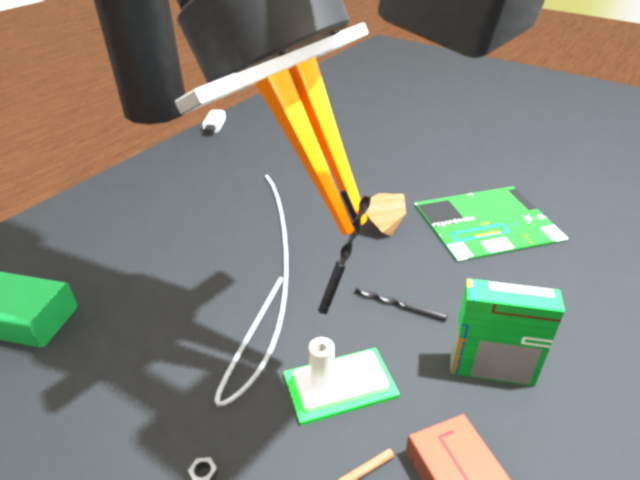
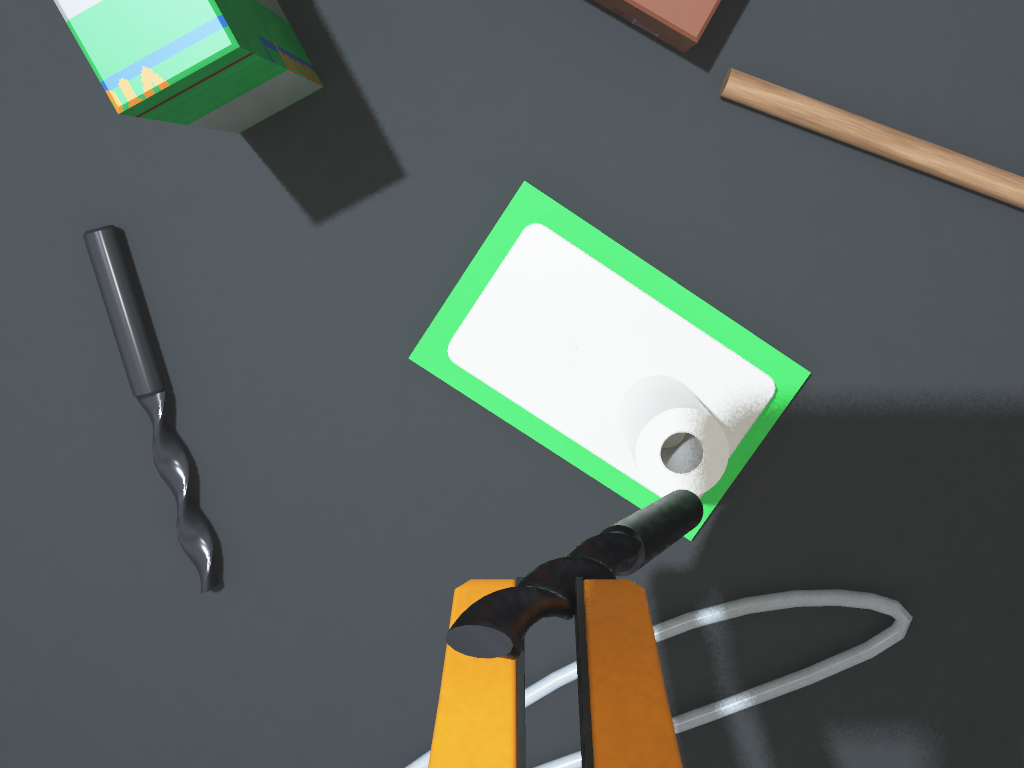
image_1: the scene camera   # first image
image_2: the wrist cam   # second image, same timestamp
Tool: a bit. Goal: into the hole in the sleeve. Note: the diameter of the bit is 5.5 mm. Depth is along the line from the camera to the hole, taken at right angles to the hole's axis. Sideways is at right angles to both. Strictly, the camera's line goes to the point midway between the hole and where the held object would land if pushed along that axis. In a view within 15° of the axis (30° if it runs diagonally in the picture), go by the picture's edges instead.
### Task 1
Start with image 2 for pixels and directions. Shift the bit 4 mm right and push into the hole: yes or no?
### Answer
No. Swing the bit's back end 14.0° right and 16.7° away from the camera, pivoting on its leading end. Then make that move, and guide it straight in.
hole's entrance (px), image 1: x=321, y=347
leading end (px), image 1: x=322, y=312
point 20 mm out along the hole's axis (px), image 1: x=321, y=322
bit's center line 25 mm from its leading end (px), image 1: x=337, y=274
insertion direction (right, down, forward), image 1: [0.00, 0.78, 0.62]
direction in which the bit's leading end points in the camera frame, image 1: [-0.31, 0.85, 0.42]
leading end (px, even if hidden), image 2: x=683, y=509
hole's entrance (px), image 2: x=682, y=453
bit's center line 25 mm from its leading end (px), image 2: x=635, y=540
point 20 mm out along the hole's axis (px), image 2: x=703, y=487
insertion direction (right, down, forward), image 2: [0.00, -0.17, 0.99]
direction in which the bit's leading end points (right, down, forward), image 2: [0.35, -0.04, 0.94]
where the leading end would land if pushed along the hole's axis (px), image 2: x=660, y=465
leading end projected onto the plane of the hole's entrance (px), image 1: x=322, y=342
